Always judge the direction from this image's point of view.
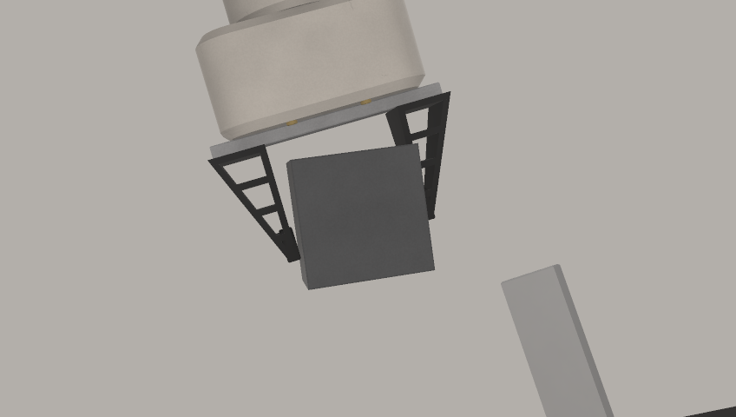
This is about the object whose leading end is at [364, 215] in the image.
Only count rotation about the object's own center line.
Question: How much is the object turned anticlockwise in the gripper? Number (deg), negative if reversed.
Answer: -9
